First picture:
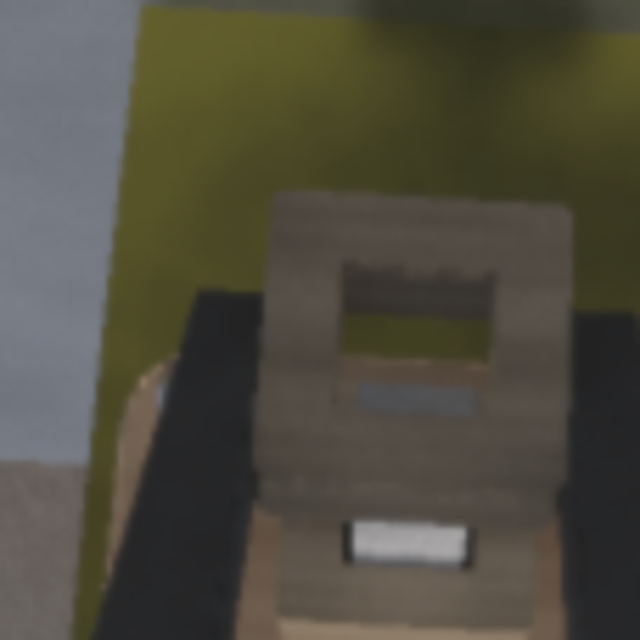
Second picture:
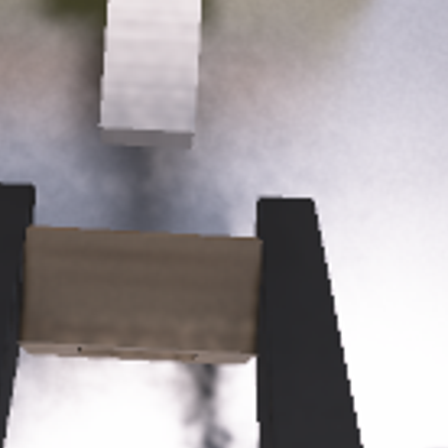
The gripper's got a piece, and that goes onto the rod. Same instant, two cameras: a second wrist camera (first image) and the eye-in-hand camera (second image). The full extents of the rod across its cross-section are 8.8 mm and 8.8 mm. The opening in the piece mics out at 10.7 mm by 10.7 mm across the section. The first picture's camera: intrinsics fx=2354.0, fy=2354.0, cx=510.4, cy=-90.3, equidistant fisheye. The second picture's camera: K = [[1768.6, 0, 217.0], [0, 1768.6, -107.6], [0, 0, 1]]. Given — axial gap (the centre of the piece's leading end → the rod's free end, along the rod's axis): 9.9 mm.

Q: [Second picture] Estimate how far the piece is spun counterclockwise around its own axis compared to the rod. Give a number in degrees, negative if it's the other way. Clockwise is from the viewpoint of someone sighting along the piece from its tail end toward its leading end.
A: 0
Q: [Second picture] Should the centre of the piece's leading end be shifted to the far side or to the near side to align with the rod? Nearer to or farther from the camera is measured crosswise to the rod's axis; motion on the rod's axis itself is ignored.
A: Near side
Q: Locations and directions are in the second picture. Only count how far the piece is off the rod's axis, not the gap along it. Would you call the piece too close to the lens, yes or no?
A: No
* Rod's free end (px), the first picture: [414, 440]
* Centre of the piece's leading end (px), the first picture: [413, 386]
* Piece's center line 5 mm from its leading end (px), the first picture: [414, 362]
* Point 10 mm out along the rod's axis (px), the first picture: [416, 397]
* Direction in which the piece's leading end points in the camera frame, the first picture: [-0.06, 0.52, 0.85]
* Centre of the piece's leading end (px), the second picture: [143, 244]
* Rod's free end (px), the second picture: [146, 138]
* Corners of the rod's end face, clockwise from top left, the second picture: [99, 127], [194, 132], [191, 148], [101, 144]
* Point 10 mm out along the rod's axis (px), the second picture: [140, 245]
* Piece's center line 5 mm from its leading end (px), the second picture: [140, 299]
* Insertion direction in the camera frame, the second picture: [0.05, -0.95, 0.31]
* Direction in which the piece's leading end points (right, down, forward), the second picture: [0.05, -0.95, 0.31]
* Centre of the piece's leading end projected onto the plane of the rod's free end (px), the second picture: [150, 140]
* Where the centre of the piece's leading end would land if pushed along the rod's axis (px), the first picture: [410, 428]
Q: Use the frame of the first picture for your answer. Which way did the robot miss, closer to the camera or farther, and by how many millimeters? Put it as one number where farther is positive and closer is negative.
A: +0.9 mm
